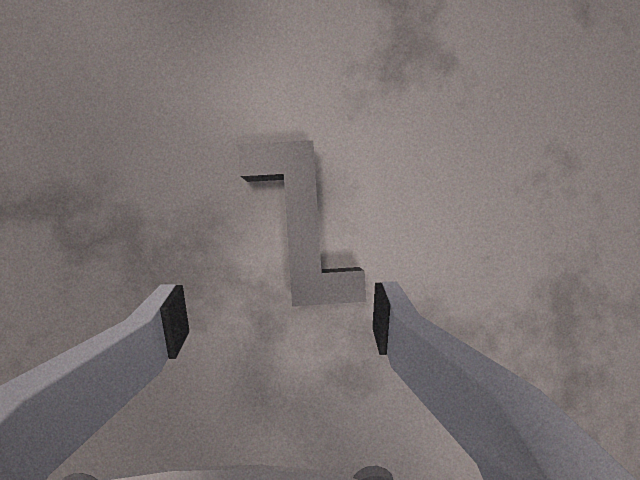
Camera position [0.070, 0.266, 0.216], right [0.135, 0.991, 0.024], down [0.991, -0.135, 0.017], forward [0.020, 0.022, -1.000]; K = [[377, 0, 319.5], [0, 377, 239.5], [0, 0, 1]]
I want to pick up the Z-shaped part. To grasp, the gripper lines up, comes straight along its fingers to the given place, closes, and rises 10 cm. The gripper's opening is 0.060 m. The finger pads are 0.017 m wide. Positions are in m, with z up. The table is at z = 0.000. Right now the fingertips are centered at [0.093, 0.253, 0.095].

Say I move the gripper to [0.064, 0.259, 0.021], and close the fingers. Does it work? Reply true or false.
true

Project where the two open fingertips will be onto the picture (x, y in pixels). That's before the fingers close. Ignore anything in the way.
[236, 224] and [353, 223]

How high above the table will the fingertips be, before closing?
0.021 m
